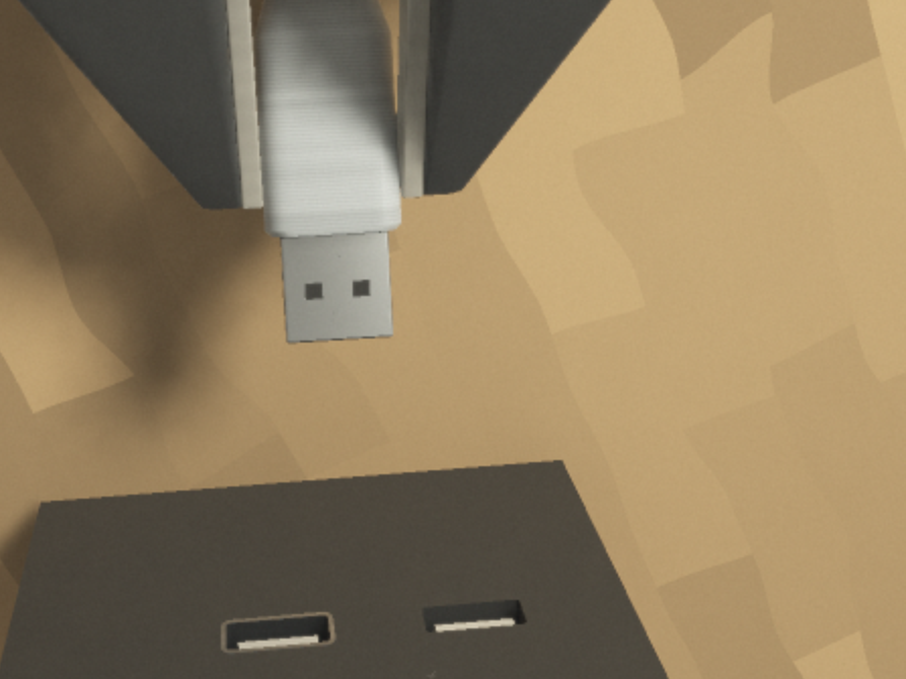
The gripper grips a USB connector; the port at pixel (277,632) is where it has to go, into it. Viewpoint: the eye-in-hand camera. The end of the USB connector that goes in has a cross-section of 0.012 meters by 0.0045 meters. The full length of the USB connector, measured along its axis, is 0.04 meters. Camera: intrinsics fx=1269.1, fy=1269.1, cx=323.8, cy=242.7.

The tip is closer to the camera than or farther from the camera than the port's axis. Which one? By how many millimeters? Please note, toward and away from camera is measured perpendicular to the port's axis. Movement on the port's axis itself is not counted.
2.4 mm farther
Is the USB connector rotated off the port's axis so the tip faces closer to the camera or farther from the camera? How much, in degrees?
15 degrees closer
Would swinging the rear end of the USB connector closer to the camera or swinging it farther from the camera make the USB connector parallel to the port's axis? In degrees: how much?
15 degrees closer
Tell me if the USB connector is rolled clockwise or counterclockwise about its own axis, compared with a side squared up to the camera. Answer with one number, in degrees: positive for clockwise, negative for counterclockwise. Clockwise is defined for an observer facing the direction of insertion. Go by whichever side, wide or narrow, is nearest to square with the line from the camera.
-3
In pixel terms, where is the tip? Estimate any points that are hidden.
(339, 337)
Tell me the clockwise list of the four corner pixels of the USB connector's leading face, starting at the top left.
(285, 337), (389, 330), (394, 337), (286, 344)
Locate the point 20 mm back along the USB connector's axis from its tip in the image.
(329, 160)
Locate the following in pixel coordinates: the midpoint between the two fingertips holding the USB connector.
(330, 187)
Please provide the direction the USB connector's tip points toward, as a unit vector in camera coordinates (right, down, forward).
[0.06, 0.99, 0.10]
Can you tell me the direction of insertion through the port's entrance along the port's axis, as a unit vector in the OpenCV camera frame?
[0.05, 0.93, 0.35]
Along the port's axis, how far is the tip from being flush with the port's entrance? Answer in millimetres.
37.7 mm
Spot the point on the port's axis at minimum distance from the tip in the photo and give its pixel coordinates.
(256, 351)
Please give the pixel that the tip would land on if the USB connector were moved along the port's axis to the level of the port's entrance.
(352, 614)
